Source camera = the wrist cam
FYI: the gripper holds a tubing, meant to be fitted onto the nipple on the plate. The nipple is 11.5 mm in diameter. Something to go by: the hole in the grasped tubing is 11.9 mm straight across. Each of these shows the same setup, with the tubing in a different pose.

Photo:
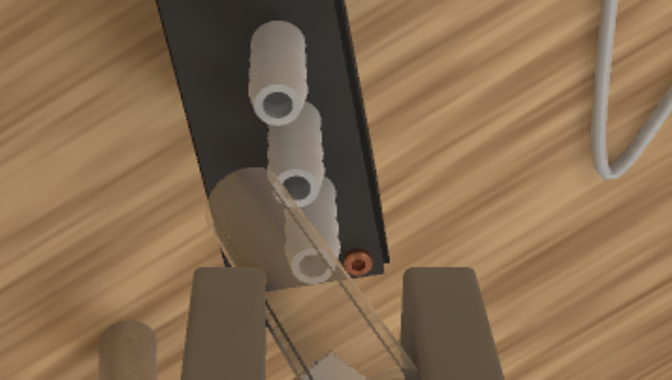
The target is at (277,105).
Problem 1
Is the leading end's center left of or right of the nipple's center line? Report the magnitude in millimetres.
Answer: left, 6 mm
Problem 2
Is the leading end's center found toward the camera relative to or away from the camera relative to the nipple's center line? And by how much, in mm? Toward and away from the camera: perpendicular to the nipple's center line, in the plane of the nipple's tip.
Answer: away, 13 mm
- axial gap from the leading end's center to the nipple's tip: 13 mm

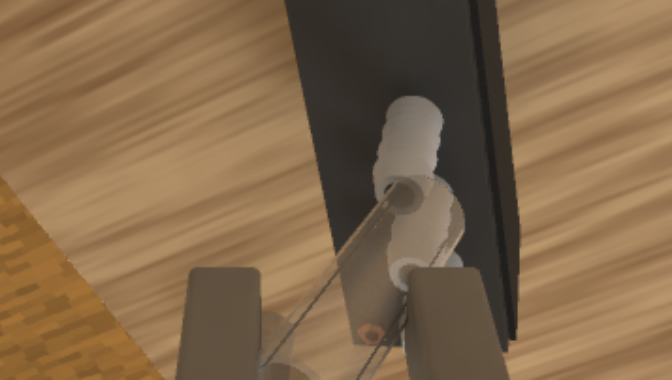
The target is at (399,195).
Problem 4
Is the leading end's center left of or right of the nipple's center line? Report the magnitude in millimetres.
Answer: right, 5 mm
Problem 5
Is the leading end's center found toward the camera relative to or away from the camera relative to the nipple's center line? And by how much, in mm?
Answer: away, 1 mm
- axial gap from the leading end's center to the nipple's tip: 2 mm

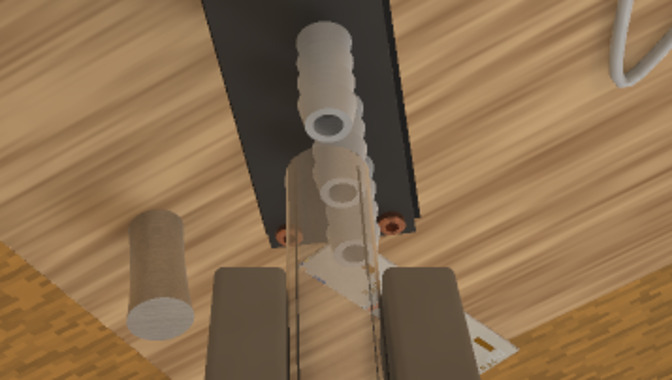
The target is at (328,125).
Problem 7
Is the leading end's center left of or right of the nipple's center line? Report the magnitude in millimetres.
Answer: left, 1 mm
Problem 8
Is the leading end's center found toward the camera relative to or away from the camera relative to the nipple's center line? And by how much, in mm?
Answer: away, 2 mm
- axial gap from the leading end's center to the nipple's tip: 11 mm
